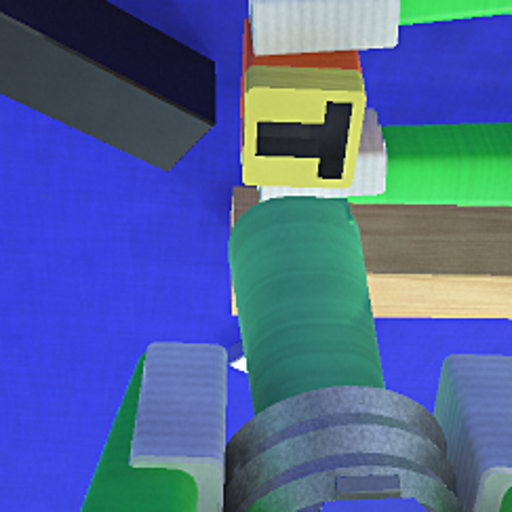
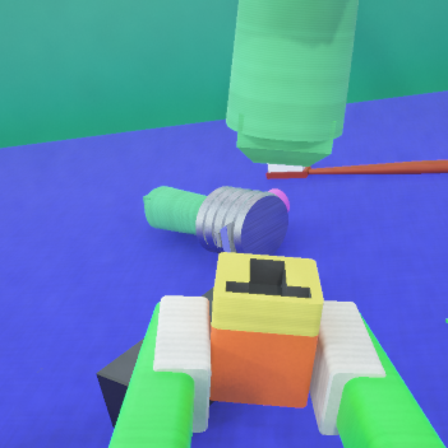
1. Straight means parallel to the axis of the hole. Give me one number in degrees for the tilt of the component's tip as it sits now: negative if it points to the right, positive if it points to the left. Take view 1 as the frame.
+3°
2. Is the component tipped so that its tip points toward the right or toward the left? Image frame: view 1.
Its tip points toward the left.
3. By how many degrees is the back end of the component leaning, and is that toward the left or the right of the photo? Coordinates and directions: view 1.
3°, toward the right.
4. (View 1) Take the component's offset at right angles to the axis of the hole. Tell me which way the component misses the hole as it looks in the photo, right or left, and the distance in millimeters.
Left, 3.3 millimeters
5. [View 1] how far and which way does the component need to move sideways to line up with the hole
3.3 mm right
